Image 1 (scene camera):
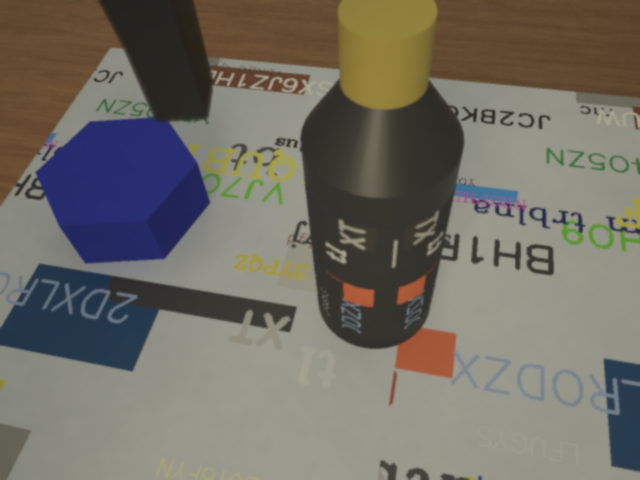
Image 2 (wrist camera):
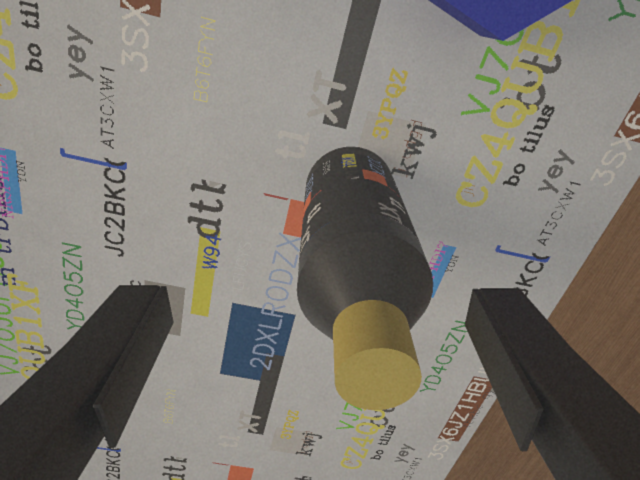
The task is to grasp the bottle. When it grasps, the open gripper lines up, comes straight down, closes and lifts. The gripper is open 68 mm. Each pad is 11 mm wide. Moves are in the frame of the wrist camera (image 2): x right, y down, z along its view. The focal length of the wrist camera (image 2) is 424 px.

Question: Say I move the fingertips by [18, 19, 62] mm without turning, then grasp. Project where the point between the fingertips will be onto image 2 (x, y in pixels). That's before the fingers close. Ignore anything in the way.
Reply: [367, 330]

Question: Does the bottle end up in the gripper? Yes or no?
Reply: Yes

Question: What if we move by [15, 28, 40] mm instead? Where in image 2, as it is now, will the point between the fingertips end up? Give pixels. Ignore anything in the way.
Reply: [364, 372]

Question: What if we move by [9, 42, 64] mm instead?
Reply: [343, 390]
